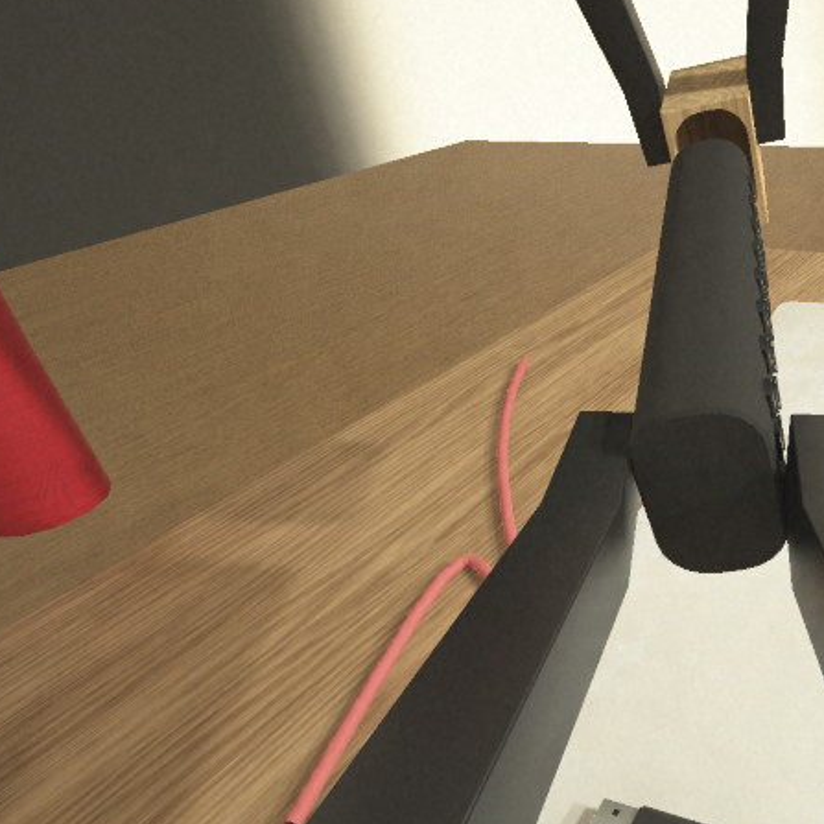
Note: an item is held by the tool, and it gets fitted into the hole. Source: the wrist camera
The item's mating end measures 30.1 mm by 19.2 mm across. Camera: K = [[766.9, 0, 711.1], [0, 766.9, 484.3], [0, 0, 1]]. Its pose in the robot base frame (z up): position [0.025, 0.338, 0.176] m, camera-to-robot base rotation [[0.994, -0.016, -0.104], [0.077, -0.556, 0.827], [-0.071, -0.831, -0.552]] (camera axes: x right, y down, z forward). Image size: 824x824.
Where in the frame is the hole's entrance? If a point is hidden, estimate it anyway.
(716, 170)
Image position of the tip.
(715, 202)
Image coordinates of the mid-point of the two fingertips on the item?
(712, 455)
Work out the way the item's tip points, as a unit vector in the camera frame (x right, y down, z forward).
[0.01, -0.65, 0.76]
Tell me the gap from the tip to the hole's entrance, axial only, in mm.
24.2
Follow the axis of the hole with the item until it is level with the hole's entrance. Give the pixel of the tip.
(716, 170)
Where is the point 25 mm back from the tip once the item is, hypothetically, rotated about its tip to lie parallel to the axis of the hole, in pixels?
(714, 243)
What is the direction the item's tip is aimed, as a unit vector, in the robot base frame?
[-0.06, 0.99, 0.12]
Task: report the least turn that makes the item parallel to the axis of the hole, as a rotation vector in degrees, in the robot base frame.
[0, 0, 0]
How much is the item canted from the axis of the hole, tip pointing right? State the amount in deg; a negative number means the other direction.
0
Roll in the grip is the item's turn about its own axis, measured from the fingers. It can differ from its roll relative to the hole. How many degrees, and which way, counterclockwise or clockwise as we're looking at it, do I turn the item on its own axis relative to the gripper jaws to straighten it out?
12 degrees clockwise
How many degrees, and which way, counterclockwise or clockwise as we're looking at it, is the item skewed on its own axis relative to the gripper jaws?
12 degrees counterclockwise
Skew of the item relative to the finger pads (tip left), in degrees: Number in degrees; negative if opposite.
0
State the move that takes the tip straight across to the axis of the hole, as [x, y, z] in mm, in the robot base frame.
[0.0, 0.0, -0.1]
